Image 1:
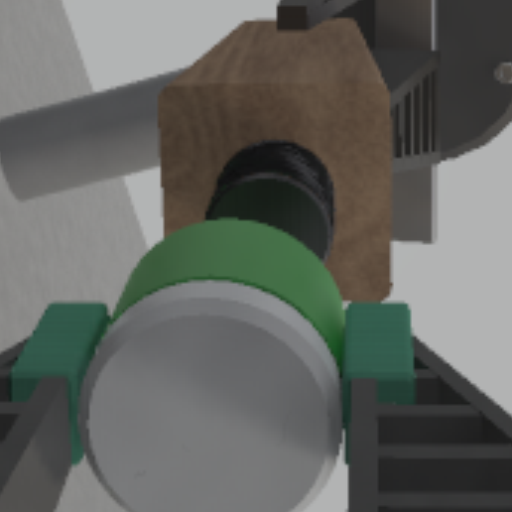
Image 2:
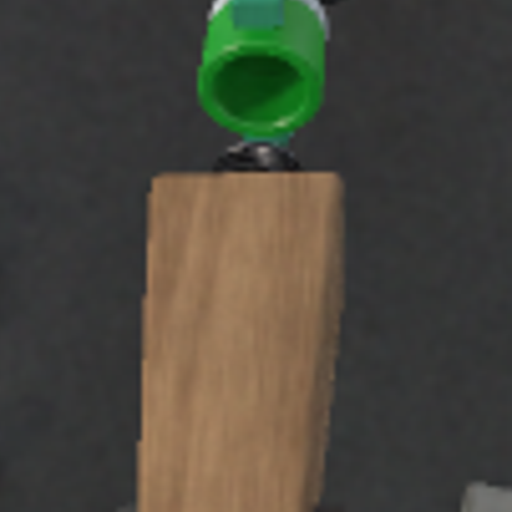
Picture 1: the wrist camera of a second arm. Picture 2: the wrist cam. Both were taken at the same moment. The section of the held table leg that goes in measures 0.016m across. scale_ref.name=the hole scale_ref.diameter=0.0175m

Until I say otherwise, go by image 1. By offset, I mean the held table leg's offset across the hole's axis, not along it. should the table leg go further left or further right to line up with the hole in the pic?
further left

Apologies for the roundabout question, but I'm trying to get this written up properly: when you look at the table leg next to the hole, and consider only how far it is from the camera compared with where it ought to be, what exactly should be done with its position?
Move it farther from the camera

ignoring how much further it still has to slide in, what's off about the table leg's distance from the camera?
it's too close

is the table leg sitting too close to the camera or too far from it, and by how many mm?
too close to the camera, 2 mm
